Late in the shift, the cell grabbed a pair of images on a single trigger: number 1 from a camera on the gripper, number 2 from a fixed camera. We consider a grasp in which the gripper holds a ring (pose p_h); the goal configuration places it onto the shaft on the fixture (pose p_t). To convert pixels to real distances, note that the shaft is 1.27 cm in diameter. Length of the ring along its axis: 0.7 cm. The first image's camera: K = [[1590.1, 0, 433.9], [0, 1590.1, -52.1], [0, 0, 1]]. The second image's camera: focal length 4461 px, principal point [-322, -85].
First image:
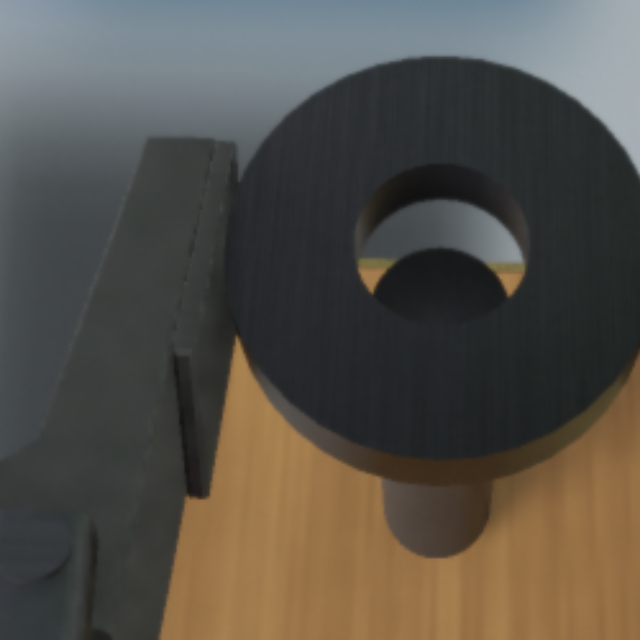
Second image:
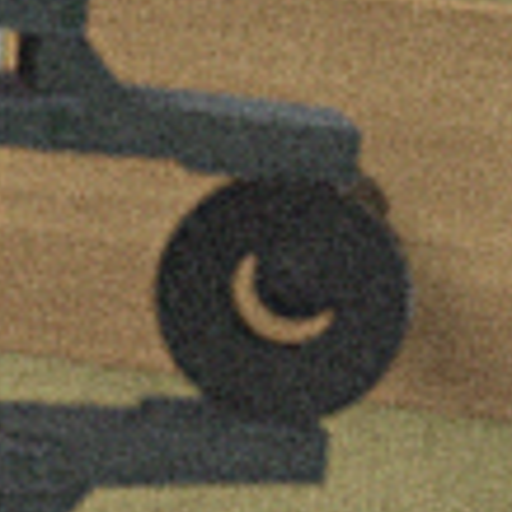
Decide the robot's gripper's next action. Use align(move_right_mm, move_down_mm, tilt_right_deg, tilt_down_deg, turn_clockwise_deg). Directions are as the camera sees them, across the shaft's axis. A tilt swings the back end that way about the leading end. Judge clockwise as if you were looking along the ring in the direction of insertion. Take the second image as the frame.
align(0.0, -0.1, 0, 0, 0)
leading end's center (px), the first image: [441, 276]
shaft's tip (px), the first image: [439, 313]
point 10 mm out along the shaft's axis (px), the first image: [440, 267]
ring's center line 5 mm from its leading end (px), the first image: [441, 251]
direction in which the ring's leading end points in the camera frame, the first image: [0.00, 0.58, 0.82]
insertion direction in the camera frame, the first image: [0.00, 0.58, 0.82]
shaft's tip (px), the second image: [295, 279]
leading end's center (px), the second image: [286, 290]
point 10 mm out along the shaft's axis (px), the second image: [285, 292]
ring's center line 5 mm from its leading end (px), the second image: [281, 297]
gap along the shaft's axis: 8 mm
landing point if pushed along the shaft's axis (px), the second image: [295, 279]
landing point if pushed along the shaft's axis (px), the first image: [440, 314]
